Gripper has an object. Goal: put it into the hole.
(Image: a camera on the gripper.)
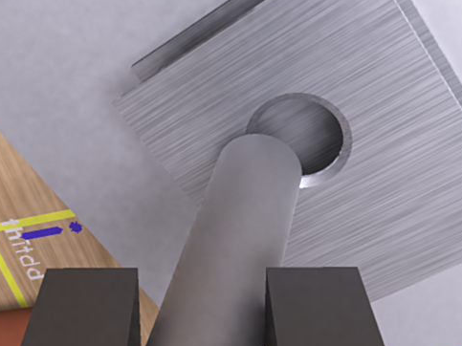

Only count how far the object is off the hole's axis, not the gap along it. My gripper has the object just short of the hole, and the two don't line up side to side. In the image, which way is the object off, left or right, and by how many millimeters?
Left, 6.1 mm

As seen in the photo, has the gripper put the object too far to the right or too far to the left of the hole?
It has put it too far to the left.

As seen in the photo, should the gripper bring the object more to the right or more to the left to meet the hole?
It should bring it more to the right.

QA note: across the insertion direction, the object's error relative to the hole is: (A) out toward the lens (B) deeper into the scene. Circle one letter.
B

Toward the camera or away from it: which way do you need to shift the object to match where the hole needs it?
Toward

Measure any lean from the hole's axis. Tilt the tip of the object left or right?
Left

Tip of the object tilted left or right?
Right

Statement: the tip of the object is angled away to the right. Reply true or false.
true
